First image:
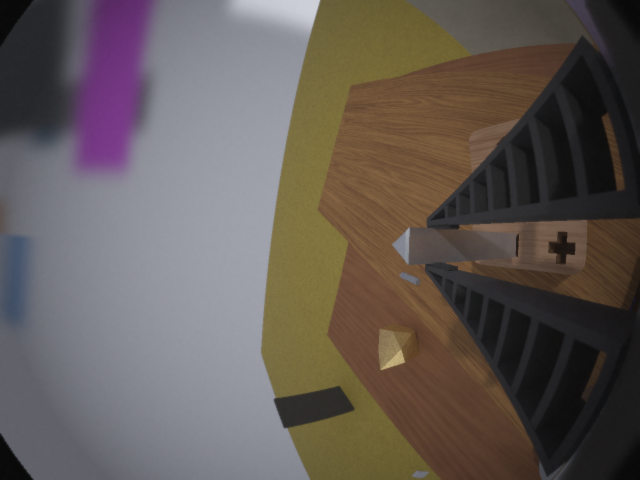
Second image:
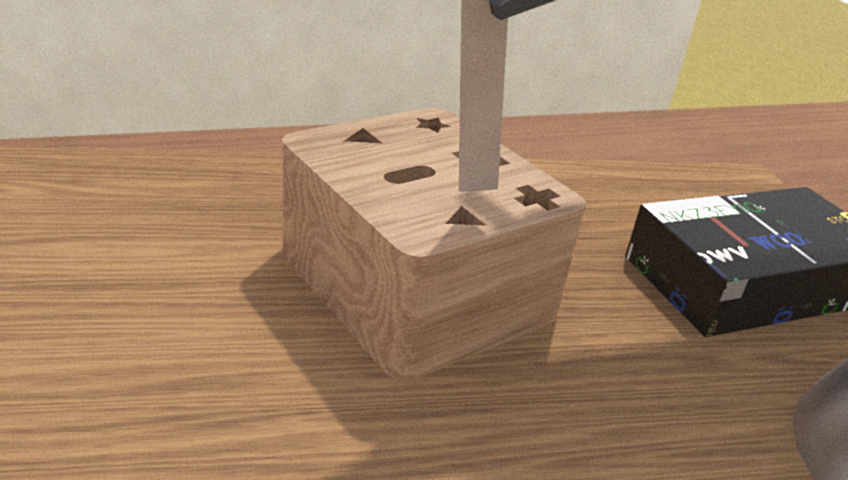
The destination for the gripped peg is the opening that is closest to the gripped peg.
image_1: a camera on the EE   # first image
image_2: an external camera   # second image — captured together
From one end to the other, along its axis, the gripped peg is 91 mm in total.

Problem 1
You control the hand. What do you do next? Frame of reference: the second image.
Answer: Swing the gripped peg's back end 6 deg to the right and 9 deg further from the camera, pivoting on its tip. Move the gripped peg 2.6 mm to the left and 2.0 mm nearer to the camera. Then slide it straight in.
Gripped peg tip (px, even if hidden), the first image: (511, 245)
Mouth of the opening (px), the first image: (512, 245)
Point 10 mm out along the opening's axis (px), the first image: (508, 244)
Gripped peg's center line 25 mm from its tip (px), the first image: (492, 245)
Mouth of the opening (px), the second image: (464, 217)
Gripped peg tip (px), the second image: (476, 185)
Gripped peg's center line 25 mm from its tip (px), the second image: (478, 128)
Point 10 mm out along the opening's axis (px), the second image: (468, 194)
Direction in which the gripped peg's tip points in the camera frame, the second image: [0.01, 0.75, 0.66]
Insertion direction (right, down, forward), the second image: [-0.11, 0.83, 0.54]
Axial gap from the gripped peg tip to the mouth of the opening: 13.3 mm
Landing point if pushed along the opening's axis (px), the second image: (471, 216)
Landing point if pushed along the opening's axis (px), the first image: (516, 245)
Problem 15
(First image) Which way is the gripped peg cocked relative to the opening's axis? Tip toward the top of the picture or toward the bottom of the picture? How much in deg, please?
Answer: 4 deg up
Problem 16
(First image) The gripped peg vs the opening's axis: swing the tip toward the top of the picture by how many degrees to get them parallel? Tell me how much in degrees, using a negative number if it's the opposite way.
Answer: -4
